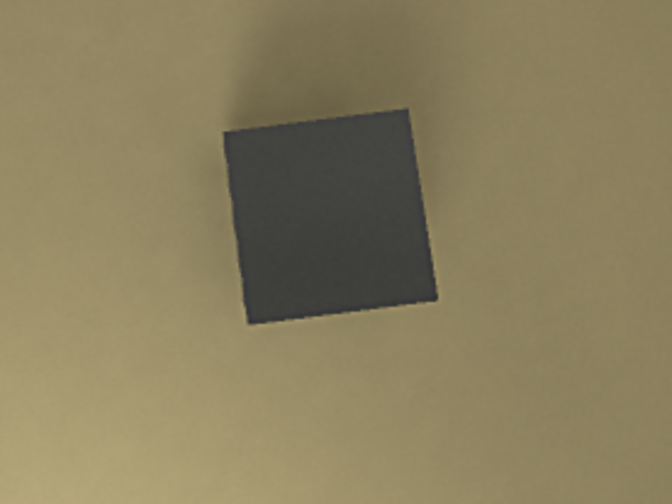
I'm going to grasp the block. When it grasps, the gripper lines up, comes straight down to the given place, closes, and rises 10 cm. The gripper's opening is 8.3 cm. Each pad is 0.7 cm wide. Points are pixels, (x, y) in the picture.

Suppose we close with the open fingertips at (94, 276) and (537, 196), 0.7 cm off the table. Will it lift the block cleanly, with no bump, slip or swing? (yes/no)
yes
